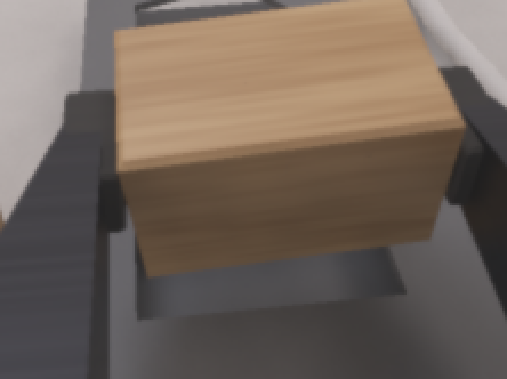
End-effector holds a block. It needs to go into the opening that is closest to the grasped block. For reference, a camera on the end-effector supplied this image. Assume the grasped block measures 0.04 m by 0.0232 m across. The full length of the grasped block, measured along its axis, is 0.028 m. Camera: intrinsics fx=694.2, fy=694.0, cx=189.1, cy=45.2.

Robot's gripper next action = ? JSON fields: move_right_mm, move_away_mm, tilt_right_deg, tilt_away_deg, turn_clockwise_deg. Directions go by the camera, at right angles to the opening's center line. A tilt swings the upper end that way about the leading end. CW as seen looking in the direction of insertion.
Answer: {"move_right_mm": -2.0, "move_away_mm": 0.9, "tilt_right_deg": 2, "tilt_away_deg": 10, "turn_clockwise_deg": 0}
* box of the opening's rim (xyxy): [133, 175, 407, 320]
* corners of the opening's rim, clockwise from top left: (133, 196), (361, 175), (407, 293), (136, 320)
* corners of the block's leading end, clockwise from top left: (146, 150), (378, 120), (421, 238), (153, 273)
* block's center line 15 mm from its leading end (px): (273, 131)
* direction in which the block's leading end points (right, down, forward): [0.09, 0.70, 0.71]
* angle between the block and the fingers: 81 degrees
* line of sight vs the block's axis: 33 degrees
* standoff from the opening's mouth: 13.3 mm
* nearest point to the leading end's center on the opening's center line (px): (261, 186)
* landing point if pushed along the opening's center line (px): (271, 246)
